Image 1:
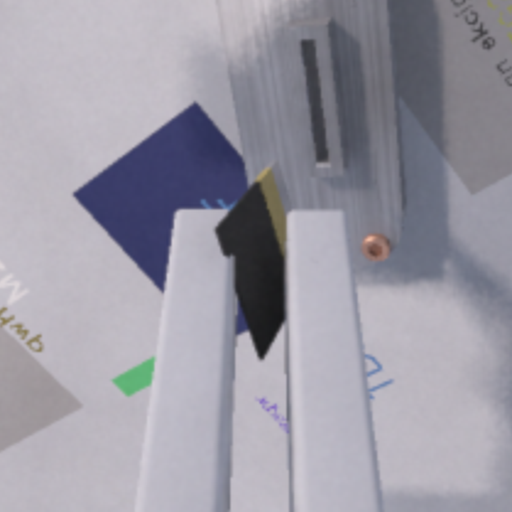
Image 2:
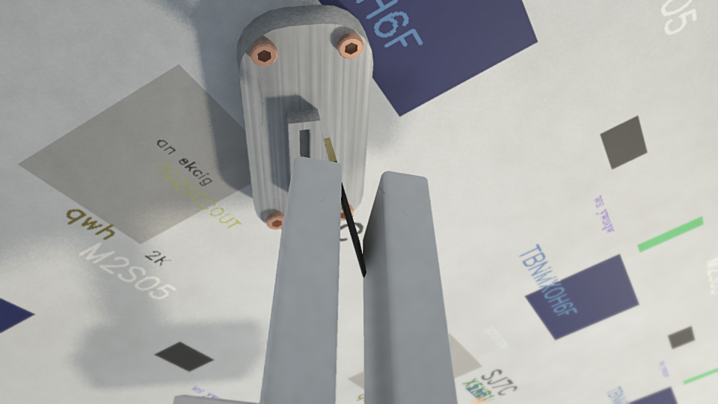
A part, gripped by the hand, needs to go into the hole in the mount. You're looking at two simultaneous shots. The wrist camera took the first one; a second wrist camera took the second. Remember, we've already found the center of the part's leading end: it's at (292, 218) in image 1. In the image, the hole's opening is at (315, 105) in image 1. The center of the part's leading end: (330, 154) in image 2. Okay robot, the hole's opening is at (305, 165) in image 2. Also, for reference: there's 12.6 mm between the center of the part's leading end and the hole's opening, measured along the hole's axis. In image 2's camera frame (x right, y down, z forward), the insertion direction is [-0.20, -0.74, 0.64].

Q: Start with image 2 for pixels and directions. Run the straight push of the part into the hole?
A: Not yet. Swing the part's rear end 2 degrees left and 7 degrees towards the camera, pivoting on its leading end. Twist it 10 degrees clockwise, as seen from its rear end. Move the part 6 mm left and 15 mm away from the camera. Then slide it straight in.
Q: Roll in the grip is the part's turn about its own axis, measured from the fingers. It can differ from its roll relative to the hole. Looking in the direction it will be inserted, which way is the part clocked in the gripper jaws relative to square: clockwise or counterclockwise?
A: Counterclockwise
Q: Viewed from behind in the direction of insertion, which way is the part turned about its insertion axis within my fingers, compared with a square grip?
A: Anticlockwise
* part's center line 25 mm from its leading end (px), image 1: (246, 285)
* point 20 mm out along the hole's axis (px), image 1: (292, 155)
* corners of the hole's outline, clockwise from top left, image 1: (300, 41), (314, 40), (329, 164), (316, 164)
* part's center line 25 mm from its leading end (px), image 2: (359, 254)
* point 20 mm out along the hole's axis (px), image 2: (319, 228)
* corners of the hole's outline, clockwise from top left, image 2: (299, 131), (309, 130), (310, 196), (301, 197)
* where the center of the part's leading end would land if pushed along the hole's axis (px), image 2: (320, 115)
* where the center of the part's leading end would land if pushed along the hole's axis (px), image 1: (306, 184)
